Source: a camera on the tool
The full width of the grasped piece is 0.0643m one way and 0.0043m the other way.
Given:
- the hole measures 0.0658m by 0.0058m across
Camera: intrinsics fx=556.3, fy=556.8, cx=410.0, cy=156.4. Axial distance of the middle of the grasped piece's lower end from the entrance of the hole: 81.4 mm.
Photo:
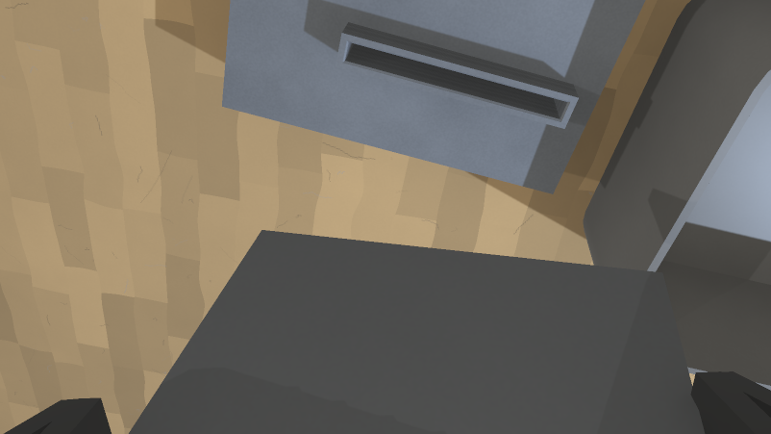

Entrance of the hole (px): (456, 82)
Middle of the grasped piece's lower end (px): (449, 259)
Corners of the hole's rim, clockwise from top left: (348, 42), (567, 103), (560, 120), (344, 61)
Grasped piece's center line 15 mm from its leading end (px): (434, 331)
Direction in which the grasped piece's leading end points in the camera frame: [0.19, -0.52, 0.83]
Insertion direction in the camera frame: [0.09, -0.51, 0.86]
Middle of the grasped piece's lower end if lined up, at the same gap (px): (445, 276)
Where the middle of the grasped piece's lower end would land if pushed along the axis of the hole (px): (458, 70)
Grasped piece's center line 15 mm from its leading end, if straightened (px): (445, 330)
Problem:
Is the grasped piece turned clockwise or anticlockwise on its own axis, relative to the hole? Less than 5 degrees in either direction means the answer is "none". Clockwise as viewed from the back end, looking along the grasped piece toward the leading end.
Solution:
Anticlockwise
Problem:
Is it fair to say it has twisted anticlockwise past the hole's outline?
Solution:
Yes
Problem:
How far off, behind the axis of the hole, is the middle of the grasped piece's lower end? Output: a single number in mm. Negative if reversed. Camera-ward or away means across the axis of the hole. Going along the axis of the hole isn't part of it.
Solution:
-3.8
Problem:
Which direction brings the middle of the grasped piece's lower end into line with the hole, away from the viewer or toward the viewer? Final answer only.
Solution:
Away
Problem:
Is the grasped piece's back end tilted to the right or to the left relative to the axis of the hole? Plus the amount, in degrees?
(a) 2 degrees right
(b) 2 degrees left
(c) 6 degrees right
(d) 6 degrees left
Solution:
d
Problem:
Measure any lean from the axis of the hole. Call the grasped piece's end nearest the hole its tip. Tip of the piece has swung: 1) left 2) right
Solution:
2
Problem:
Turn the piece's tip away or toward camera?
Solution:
away
